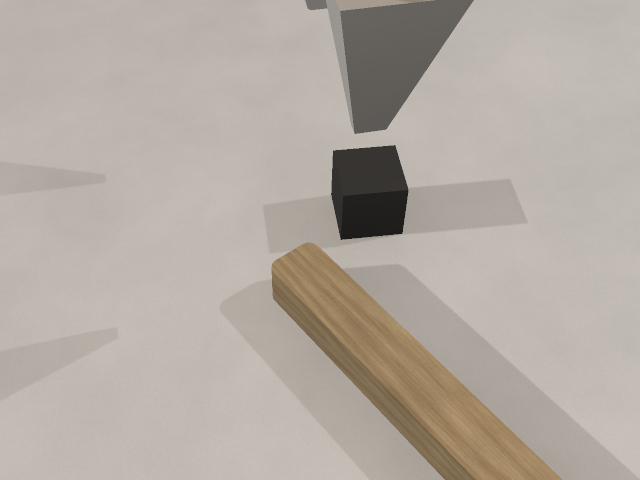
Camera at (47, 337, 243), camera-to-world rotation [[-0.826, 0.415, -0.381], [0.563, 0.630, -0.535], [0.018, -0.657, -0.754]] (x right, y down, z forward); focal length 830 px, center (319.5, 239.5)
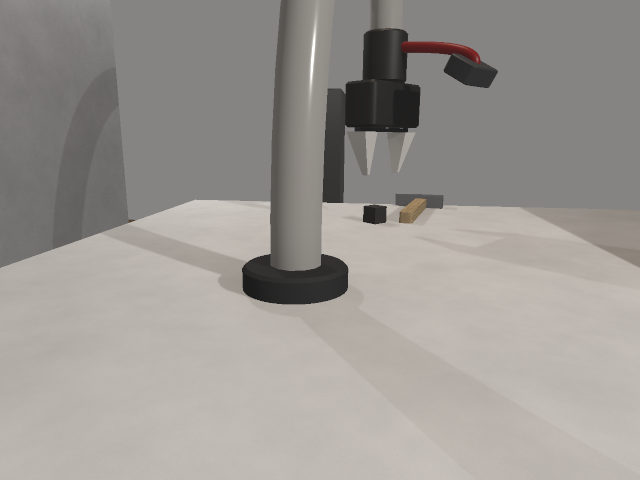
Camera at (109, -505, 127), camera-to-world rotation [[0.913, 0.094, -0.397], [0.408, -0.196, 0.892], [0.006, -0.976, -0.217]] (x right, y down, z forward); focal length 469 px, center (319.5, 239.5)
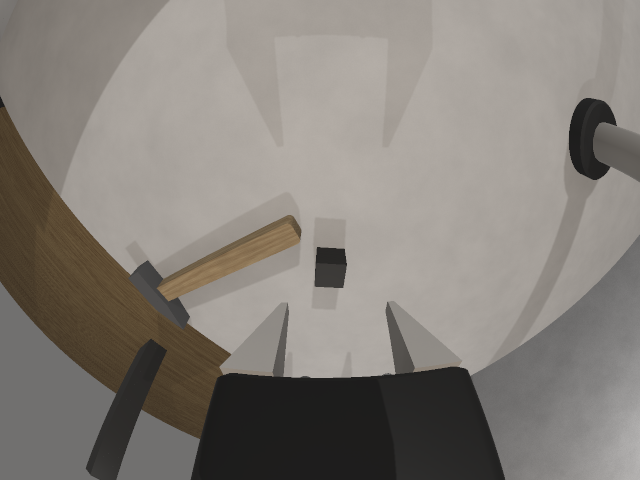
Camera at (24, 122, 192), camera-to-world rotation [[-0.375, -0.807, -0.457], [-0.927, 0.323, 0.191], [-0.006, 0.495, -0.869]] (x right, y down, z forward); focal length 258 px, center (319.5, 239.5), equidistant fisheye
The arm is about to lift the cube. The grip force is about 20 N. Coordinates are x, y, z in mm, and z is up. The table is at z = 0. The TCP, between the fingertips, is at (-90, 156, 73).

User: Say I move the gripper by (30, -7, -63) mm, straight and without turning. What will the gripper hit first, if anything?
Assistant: The hammer
